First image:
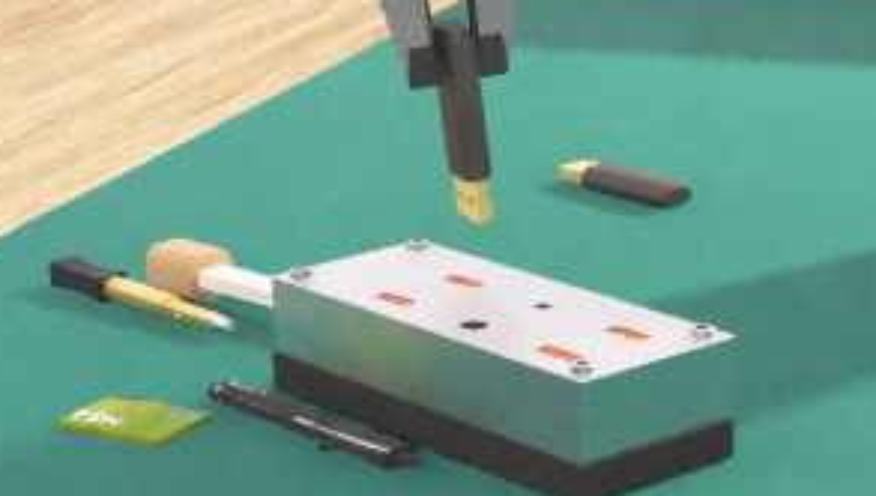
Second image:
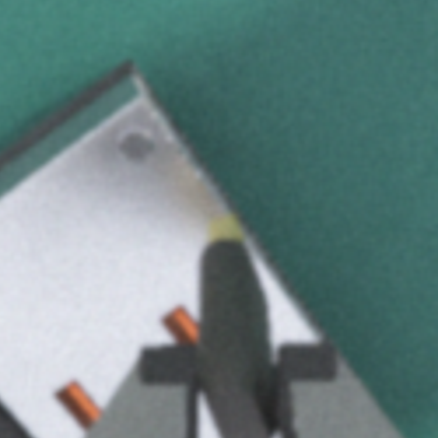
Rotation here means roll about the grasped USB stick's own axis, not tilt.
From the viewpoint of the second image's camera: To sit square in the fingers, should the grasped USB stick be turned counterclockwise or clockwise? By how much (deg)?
18° clockwise
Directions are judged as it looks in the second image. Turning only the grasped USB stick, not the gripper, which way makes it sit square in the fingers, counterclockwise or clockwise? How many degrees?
18° clockwise
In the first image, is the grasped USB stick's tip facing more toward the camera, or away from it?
Away
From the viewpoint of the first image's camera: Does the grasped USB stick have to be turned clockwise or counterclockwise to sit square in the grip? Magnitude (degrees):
18° clockwise
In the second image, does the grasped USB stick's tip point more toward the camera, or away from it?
Away
